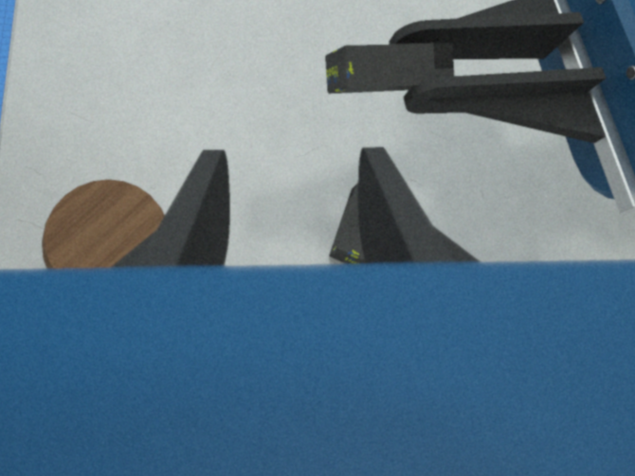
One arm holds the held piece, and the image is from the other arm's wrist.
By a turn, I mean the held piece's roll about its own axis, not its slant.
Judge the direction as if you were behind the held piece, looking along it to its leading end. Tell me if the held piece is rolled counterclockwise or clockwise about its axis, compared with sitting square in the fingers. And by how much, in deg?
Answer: Counterclockwise, 23°
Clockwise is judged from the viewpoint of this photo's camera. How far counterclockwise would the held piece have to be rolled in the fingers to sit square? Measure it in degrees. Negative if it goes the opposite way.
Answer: 23
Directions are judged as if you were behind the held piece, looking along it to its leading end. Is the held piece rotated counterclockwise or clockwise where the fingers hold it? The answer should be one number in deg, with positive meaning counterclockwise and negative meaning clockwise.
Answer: 23
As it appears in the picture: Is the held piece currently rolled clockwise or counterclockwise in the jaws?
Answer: Clockwise
